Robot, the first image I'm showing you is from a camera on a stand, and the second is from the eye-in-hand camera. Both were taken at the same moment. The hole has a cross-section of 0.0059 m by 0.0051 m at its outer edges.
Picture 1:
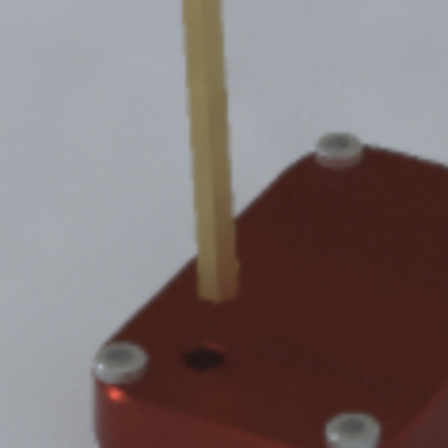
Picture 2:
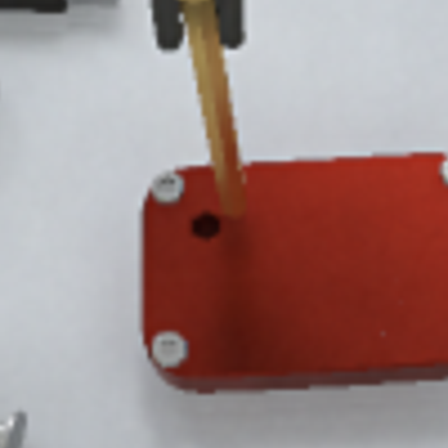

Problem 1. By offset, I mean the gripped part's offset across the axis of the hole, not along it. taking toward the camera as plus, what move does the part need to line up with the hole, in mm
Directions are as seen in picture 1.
+5.6 mm

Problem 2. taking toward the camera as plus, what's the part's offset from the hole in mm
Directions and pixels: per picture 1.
-5.6 mm
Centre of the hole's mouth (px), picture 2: (205, 224)
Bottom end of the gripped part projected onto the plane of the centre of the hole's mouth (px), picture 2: (236, 218)

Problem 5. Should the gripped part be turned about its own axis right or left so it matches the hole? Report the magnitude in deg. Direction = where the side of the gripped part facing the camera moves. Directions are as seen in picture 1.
Hard to tell from this view: somewhere between 22° left and 14° right. A closer look or another angle would help.
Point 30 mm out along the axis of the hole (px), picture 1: (198, 156)
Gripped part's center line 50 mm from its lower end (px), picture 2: (210, 71)
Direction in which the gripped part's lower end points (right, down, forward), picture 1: [-0.01, 0.89, 0.46]
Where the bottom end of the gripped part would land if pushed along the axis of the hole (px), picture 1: (219, 330)

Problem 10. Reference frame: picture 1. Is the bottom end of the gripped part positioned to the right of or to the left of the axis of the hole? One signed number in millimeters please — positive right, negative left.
2.2
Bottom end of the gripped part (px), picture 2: (234, 205)
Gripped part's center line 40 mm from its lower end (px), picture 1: (203, 25)
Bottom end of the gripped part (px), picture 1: (218, 292)
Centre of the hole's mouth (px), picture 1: (203, 355)
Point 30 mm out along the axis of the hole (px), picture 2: (194, 157)
